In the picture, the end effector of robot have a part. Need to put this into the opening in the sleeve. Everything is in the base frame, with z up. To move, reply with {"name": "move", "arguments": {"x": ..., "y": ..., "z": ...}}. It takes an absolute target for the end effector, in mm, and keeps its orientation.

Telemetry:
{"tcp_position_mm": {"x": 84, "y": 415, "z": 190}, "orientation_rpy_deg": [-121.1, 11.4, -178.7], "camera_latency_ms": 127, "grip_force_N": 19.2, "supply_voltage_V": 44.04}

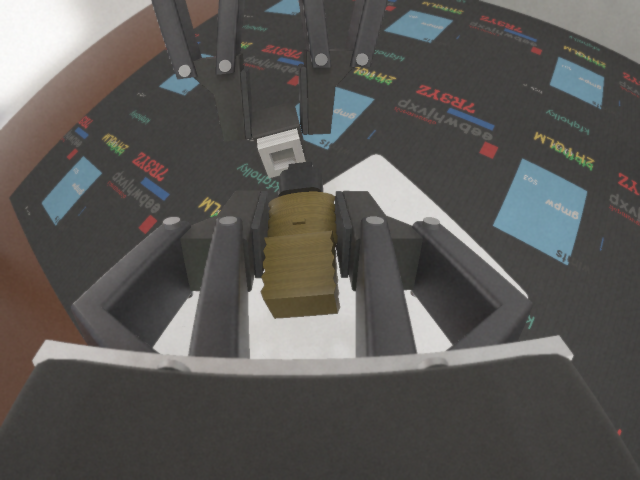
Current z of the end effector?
190
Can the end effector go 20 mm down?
{"name": "move", "arguments": {"x": 84, "y": 415, "z": 170}}
